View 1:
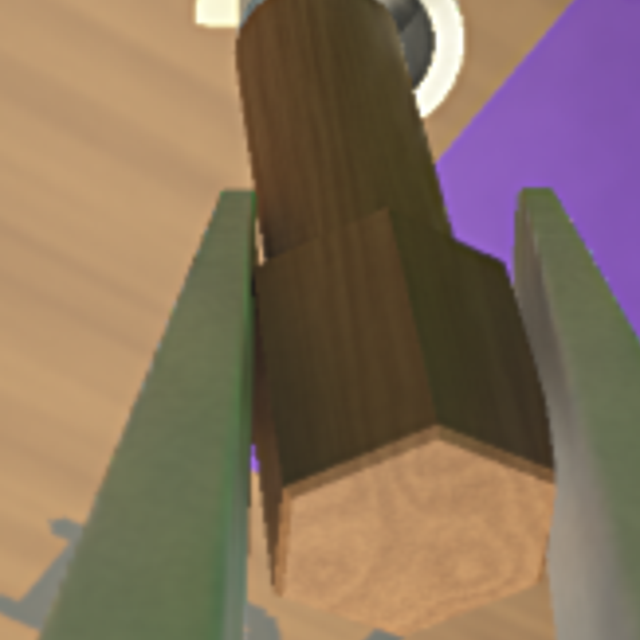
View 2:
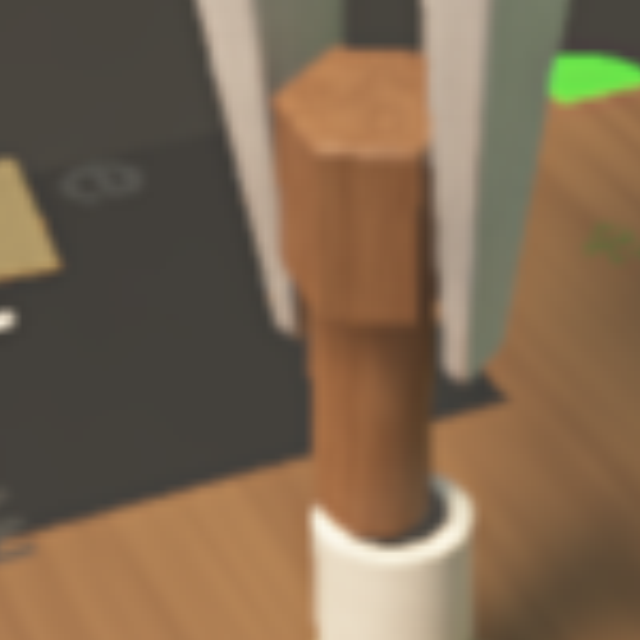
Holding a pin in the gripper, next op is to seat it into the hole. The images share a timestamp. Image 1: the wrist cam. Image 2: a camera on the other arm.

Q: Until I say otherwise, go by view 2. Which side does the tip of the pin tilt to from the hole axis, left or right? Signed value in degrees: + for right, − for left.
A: -1
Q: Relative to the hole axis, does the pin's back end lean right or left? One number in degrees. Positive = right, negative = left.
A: 1
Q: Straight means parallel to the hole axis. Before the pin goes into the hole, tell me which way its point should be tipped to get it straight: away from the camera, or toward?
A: Toward
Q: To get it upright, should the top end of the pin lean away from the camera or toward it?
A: away
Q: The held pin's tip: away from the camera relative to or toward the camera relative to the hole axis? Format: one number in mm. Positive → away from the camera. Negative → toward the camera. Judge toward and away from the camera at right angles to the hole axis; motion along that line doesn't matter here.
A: 1
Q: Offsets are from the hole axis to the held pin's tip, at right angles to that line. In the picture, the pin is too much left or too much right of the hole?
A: Too much left
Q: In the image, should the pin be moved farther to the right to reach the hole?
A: Yes
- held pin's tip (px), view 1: (317, 50)
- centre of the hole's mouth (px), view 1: (350, 46)
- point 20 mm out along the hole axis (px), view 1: (367, 192)
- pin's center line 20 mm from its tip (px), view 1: (353, 221)
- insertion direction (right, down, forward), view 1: [-0.01, -0.56, 0.83]
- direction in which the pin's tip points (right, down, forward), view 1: [-0.09, -0.63, 0.77]
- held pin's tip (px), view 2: (372, 497)
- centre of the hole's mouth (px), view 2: (392, 512)
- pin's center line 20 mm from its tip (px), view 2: (372, 348)
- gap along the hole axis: 1 mm
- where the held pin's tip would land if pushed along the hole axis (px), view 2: (372, 504)
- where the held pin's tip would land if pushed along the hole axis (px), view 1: (316, 44)
